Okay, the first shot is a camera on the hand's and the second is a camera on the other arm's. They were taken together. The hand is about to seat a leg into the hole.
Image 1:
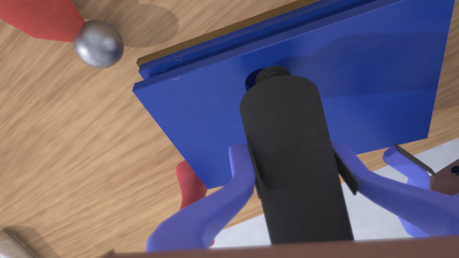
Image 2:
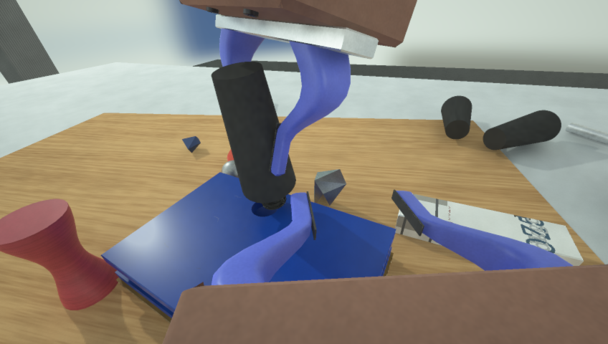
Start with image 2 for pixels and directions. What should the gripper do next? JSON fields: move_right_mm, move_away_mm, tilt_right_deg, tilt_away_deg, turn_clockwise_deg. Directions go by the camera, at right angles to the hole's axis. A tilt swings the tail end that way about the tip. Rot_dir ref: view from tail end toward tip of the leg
{"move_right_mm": -6.3, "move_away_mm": 0.2, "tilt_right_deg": 5, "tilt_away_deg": 5, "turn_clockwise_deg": 0}
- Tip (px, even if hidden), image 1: (273, 78)
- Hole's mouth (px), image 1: (263, 83)
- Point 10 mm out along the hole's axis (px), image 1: (266, 97)
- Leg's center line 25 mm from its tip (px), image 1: (283, 123)
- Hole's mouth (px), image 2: (265, 207)
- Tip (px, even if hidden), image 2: (274, 201)
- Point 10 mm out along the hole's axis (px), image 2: (262, 195)
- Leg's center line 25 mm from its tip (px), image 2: (265, 170)
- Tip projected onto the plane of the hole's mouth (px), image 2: (274, 205)
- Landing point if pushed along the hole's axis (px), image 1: (271, 73)

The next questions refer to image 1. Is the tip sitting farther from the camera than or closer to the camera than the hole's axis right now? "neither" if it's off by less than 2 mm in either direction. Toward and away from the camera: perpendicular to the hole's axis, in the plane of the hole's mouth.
Closer

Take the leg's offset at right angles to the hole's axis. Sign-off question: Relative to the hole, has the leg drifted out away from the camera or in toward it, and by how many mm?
In toward the camera, 4 mm
